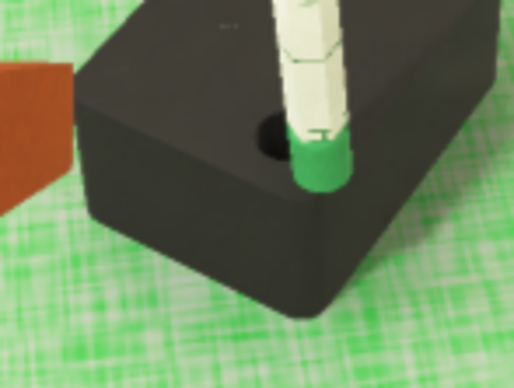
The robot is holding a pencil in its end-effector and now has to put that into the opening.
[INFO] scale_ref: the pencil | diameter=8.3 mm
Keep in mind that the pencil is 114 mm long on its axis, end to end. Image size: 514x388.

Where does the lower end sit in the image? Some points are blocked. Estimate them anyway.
(323, 173)

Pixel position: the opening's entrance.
(287, 136)

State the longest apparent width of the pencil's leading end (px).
45 px

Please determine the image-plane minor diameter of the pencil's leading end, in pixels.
34 px

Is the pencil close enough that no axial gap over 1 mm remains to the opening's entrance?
yes

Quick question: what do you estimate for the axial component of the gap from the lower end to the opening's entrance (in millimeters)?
0.3 mm

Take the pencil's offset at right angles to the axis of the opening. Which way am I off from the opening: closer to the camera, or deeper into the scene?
Closer to the camera.

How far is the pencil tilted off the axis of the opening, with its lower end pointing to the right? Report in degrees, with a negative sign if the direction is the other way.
3

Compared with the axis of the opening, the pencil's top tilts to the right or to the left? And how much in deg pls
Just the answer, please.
left, 3 degrees
